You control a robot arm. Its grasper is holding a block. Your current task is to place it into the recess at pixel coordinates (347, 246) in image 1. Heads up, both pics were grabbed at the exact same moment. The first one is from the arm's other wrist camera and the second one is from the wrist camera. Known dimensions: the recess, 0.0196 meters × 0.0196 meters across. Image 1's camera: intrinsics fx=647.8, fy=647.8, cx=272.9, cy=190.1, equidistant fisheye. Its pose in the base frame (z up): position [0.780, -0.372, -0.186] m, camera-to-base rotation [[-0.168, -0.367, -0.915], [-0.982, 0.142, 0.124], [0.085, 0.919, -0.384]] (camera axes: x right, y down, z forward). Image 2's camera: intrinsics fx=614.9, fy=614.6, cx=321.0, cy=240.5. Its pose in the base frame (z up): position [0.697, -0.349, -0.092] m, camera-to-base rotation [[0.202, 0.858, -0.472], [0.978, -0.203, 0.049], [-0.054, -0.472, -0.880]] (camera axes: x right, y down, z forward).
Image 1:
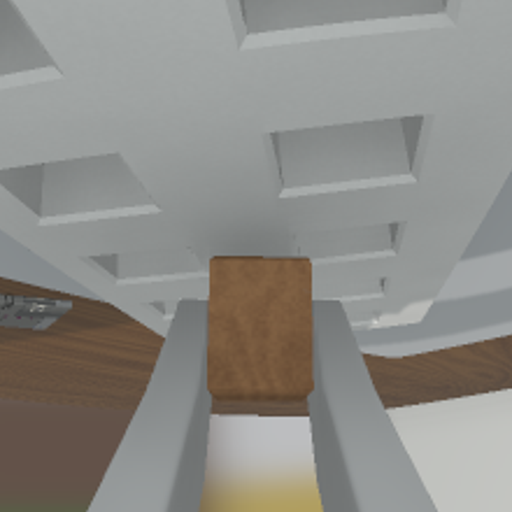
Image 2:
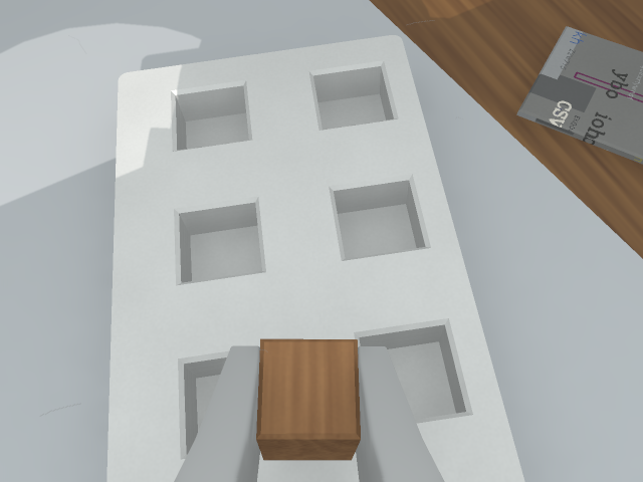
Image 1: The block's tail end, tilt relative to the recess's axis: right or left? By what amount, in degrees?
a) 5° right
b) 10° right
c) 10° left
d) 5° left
d

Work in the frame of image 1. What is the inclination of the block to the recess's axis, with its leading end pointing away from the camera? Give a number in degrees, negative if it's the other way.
1

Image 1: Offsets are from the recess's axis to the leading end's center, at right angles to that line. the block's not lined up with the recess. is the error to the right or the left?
to the left

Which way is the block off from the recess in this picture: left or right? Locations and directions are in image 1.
left

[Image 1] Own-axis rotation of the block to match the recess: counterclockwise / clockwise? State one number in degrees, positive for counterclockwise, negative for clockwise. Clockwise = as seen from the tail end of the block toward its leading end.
7

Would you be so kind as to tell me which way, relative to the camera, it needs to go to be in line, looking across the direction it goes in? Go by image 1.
Away from the camera

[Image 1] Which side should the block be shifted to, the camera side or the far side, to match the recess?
The far side, 6.7 mm.

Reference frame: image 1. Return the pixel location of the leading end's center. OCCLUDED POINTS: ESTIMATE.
(260, 269)

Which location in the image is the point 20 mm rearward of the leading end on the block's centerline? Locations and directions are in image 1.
(259, 378)

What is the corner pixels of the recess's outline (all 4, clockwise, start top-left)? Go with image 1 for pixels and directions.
(293, 236), (401, 223), (393, 254), (300, 265)

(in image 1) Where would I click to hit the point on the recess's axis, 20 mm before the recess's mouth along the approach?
(359, 347)

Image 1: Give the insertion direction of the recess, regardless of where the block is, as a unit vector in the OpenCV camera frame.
[-0.08, -0.92, 0.38]

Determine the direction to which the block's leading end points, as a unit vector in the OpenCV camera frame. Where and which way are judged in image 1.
[0.00, -0.92, 0.39]

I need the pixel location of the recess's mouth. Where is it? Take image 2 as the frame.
(229, 399)

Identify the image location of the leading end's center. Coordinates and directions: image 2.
(307, 416)

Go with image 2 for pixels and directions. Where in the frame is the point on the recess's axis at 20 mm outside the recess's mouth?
(208, 373)

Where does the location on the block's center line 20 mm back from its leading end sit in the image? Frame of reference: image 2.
(308, 391)

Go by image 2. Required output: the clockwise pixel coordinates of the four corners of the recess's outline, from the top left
(182, 362), (269, 349), (278, 439), (185, 453)

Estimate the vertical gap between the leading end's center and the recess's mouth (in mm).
4.6 mm

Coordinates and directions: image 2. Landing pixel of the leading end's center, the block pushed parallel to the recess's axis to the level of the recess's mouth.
(309, 421)

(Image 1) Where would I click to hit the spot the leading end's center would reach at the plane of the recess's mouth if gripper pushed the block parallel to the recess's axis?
(258, 244)
